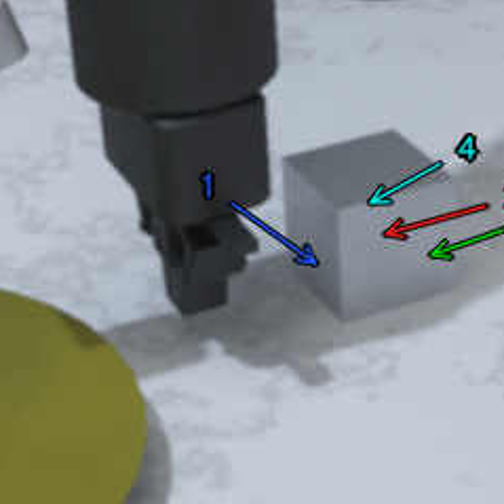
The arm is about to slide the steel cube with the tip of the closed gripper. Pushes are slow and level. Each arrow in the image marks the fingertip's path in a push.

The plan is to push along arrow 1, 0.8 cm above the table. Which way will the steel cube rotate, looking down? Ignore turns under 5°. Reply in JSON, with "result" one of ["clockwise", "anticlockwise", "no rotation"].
{"result": "anticlockwise"}
